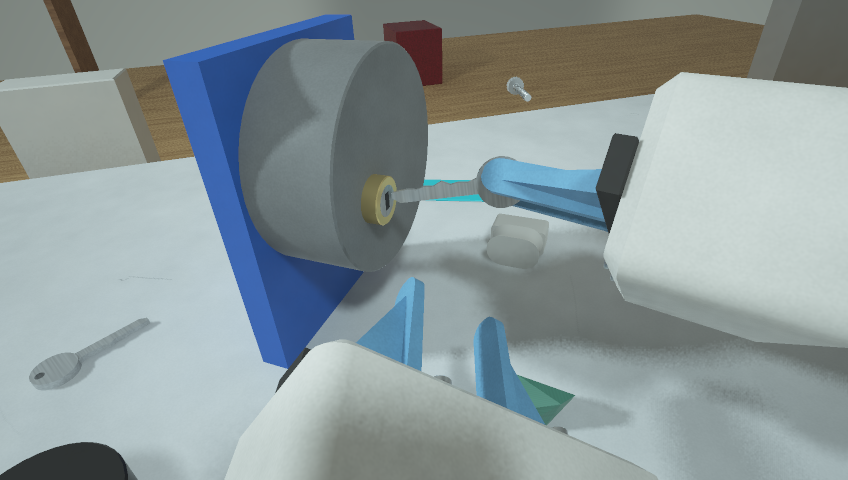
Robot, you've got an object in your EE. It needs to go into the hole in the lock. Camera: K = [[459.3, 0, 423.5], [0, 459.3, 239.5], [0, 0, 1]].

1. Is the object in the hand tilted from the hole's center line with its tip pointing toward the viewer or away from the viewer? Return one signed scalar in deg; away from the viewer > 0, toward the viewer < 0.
-9
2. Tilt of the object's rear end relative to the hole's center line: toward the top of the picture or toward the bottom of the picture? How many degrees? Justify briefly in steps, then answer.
Tip at (392,195)
30 mm back along its center line: (471,185)
If it were straight, that would be at (468,206)
The difference has a component of 20.9 px toward the top of the picture
At about 2.76 px/mm, that's 20.9 / 2.76 = 7.6 mm
Its rear end leans asin(7.6 / 30) = 15° that way, so its tip points toward the bottom of the picture
So: up, 15°
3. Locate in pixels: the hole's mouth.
(387,200)
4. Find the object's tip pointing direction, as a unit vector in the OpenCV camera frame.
[-0.98, 0.10, 0.17]
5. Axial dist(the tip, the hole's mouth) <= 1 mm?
yes
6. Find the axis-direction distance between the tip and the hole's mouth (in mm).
0.6 mm
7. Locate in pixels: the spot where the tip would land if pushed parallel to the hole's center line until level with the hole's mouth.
(390,194)
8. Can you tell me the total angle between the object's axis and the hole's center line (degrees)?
17°
